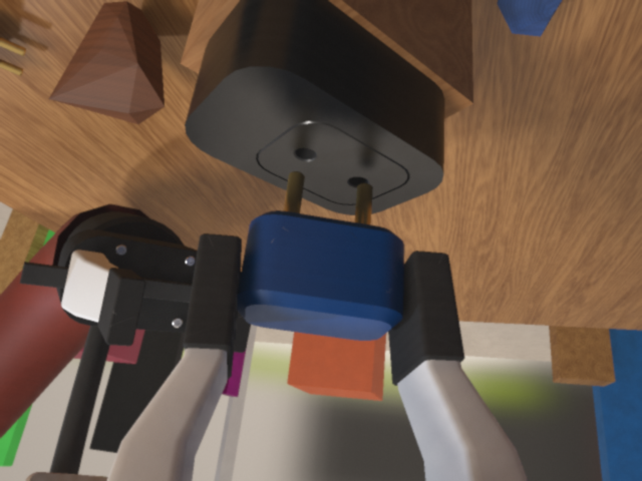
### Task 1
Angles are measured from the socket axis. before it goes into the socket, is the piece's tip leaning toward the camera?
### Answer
no

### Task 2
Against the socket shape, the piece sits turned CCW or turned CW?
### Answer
CCW

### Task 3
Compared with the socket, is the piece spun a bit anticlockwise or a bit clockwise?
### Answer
anticlockwise

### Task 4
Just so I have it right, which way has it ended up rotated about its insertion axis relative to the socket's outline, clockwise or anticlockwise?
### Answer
Anticlockwise
